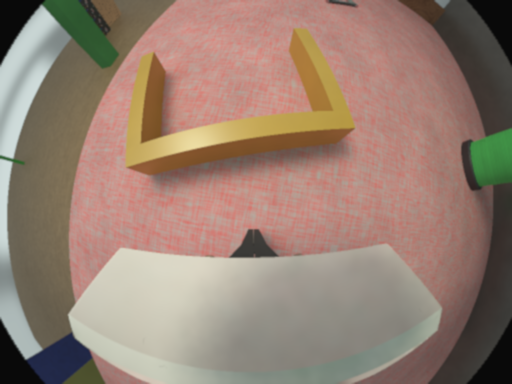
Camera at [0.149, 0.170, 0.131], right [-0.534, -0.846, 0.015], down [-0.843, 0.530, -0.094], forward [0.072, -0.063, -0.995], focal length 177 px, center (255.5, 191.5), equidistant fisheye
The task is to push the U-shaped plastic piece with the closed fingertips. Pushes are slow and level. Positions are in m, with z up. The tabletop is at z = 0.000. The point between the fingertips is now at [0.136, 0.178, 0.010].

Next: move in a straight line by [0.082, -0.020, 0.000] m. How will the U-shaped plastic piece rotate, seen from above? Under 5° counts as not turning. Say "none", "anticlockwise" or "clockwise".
clockwise

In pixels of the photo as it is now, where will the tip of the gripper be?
[218, 123]

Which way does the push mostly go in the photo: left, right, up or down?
up

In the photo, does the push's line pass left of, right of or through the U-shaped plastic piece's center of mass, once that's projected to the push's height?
Left of it
